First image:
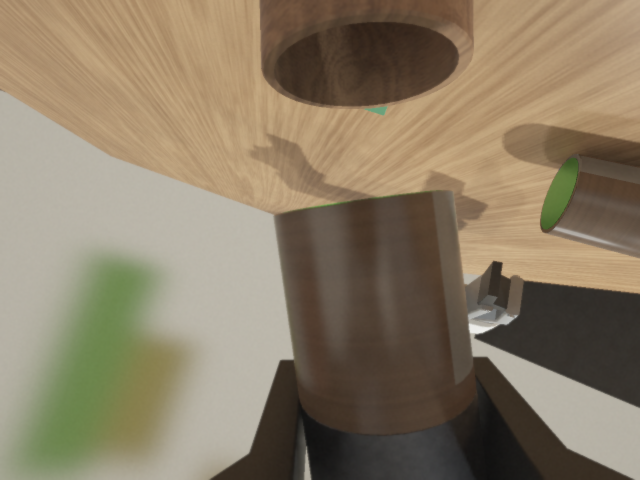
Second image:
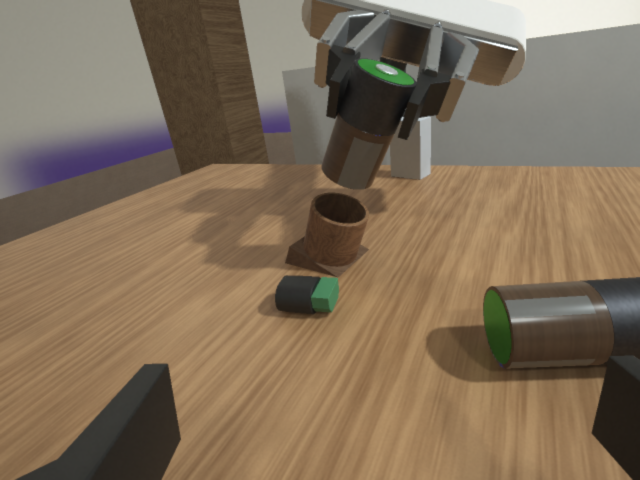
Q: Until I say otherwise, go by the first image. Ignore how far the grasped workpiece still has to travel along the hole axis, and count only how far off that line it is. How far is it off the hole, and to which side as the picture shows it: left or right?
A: 1.1 mm to the left
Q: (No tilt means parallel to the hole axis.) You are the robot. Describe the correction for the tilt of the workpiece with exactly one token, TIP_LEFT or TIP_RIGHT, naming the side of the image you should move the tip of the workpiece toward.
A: TIP_RIGHT
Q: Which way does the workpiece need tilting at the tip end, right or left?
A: Right
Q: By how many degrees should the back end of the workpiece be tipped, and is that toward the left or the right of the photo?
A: 6°, toward the left.
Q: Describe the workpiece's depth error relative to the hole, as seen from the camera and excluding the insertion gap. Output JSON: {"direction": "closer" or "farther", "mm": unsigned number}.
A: {"direction": "closer", "mm": 0.9}
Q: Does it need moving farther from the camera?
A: Yes.
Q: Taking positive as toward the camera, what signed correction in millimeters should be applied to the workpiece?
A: -0.9 mm
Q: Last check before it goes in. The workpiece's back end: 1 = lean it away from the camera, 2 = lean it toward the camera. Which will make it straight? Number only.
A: 2
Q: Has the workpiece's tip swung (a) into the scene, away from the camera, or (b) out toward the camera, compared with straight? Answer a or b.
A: b
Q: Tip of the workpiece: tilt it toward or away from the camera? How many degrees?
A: Away, 3°
